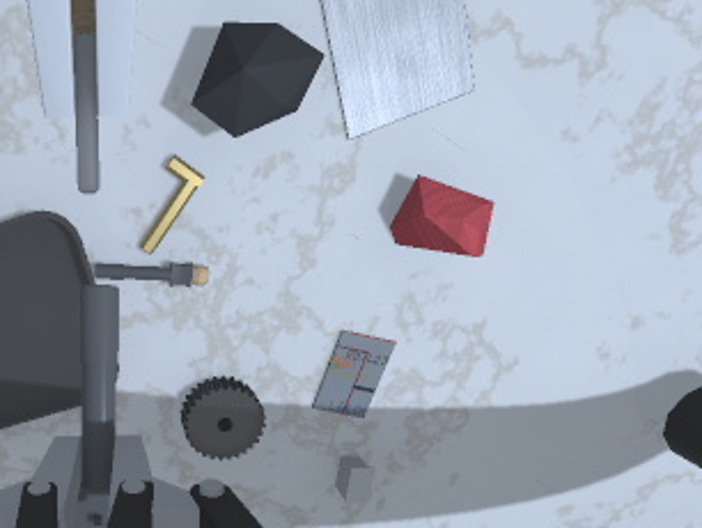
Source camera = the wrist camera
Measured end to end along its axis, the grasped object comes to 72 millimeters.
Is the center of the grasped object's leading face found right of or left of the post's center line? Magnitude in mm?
2 mm right
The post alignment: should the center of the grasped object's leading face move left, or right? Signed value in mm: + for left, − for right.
2
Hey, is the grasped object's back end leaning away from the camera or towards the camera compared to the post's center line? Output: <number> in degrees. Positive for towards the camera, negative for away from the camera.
0
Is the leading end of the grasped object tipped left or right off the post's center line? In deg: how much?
2° right
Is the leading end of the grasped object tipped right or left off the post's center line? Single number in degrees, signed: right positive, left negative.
2
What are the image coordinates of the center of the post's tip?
(88, 192)
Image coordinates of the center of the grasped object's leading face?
(98, 287)
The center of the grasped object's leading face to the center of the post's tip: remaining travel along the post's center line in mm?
21 mm
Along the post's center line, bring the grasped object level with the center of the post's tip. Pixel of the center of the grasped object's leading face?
(95, 195)
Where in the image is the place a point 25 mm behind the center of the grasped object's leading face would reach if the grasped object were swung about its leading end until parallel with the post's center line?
(101, 391)
